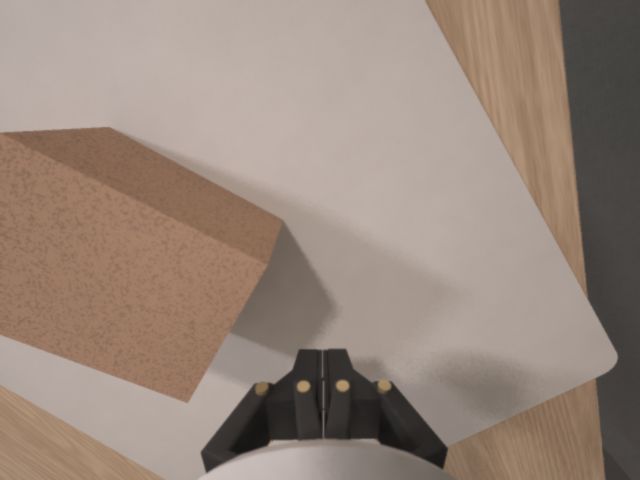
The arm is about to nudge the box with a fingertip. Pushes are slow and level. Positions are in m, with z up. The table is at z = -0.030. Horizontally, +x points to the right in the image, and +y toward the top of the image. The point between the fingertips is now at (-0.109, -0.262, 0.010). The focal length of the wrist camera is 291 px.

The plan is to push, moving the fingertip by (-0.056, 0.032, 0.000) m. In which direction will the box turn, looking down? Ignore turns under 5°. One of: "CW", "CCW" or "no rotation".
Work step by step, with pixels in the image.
The push goes from (322, 367) to (184, 308).
In the image, it goes mostly left.
The center of mass is at (148, 264). Projected to the push's height, it's at (126, 284).
The push's line passes through the center of mass.
Pushing left, through the center of mass, slides it with almost no turn.
Answer: no rotation

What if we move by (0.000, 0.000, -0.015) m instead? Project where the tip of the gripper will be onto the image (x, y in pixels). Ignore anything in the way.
(322, 343)

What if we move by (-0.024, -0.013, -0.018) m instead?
(276, 357)

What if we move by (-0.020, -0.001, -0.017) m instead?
(282, 342)
